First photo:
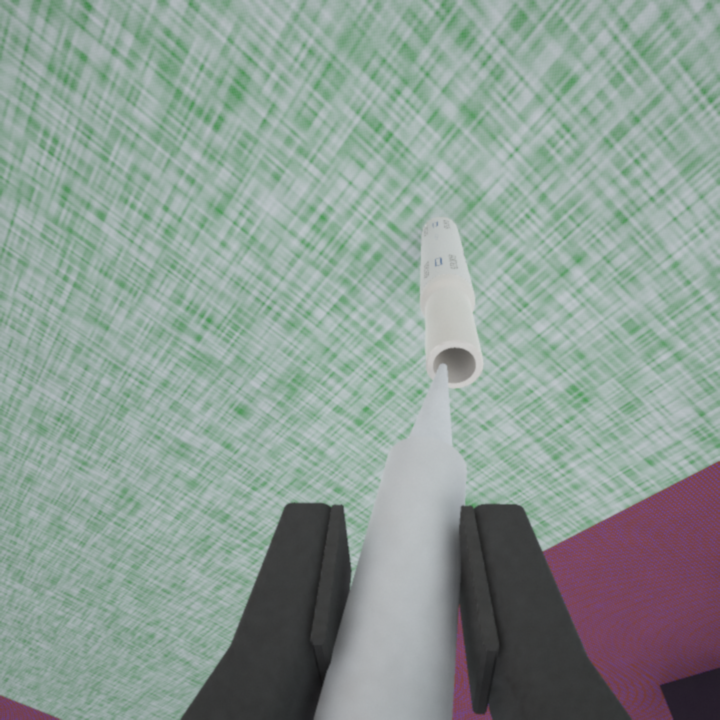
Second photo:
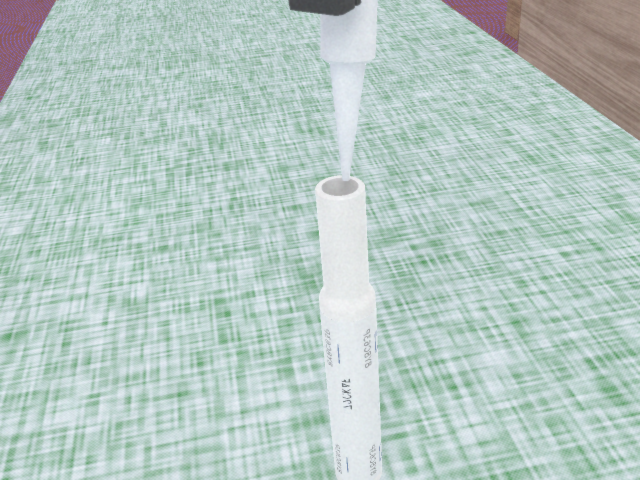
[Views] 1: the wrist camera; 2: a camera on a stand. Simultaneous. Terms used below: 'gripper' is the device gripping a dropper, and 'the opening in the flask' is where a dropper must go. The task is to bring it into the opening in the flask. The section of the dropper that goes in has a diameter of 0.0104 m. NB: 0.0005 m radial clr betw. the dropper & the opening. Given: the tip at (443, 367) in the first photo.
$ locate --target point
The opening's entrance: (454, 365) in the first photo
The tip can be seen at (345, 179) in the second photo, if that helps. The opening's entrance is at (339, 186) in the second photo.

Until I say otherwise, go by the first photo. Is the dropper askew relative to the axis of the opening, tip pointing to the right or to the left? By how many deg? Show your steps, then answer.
Tip at (443, 367)
50 mm back along its center line: (416, 521)
If it were straight, that would be at (453, 524)
The difference has a component of 36.6 px to the left
At about 6.02 px/mm, that's 36.6 / 6.02 = 6.1 mm
Its rear end leans asin(6.1 / 50) = 7° that way, so its tip points to the right
So: 7 degrees right

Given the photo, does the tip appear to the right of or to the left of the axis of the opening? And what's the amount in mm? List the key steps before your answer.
Tip at (443, 367), opening at (454, 365)
Gap along the axis ≈ 0.9 mm
Pushed straight in, it lands at (442, 365)
Its miss has a component of 11.4 px to the left
Scale that way ≈ 3.82 px/mm
Offset = 11.4 / 3.82 = 3.0 mm
So: 3.0 mm left

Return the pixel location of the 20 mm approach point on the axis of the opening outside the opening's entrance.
(459, 411)

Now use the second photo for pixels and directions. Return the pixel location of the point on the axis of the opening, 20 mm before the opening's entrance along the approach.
(335, 125)

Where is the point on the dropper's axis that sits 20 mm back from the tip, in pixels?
(346, 115)

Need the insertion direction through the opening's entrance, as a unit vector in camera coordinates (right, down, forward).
[0.07, 0.83, 0.55]

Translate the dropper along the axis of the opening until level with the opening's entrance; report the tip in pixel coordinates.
(345, 182)

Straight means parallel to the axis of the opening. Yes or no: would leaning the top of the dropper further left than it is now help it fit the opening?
yes

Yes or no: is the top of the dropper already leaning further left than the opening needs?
no

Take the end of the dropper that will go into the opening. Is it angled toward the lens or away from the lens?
Toward the lens

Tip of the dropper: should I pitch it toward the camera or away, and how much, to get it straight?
Away, 6°
